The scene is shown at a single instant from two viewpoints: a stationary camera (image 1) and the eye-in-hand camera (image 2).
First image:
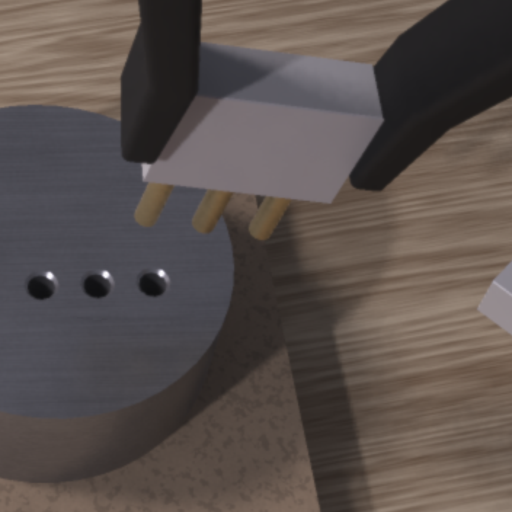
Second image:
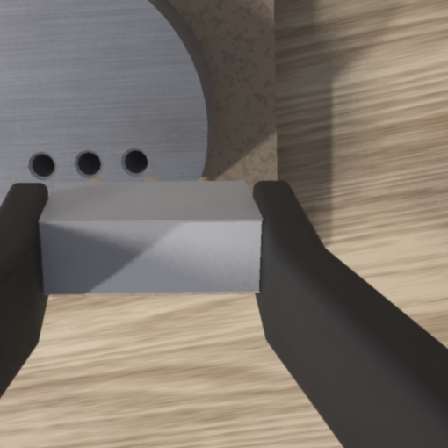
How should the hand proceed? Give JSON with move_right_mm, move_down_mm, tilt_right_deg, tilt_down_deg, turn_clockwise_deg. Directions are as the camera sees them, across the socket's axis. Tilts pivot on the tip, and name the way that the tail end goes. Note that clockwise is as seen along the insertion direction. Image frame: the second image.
{"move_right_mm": -19.0, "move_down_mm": 0.6, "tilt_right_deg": -8, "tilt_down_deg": 0, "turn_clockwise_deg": -4}
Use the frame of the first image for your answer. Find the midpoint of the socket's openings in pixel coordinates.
[97, 284]
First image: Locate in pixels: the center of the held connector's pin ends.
[203, 223]
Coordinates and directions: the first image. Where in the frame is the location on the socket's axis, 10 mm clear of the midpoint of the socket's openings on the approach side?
[102, 258]
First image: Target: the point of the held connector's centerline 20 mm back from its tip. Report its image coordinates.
[234, 165]
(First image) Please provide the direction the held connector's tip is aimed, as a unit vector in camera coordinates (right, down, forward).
[-0.19, 0.60, 0.78]
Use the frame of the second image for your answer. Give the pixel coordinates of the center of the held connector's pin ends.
[150, 187]
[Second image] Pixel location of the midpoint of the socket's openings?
[88, 164]
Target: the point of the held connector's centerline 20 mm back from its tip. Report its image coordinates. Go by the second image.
[151, 213]
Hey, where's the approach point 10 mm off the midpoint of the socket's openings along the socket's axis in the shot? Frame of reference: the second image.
[79, 173]
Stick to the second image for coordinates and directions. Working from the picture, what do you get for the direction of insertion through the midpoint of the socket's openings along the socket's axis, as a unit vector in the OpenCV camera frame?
[0.11, -0.35, 0.93]
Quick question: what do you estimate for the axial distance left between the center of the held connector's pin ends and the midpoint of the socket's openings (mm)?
22.7
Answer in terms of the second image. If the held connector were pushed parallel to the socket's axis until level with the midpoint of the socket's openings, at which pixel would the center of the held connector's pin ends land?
[163, 164]
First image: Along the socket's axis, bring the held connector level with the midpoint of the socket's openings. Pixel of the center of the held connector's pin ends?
[186, 284]
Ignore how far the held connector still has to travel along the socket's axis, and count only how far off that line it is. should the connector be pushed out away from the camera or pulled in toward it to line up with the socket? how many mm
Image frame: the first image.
pulled in toward the camera, 5.3 mm
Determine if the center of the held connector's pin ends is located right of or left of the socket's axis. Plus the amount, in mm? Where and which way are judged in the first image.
18.2 mm right
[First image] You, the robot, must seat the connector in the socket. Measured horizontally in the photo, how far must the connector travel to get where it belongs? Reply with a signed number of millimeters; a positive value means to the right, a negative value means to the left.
-18.2 mm
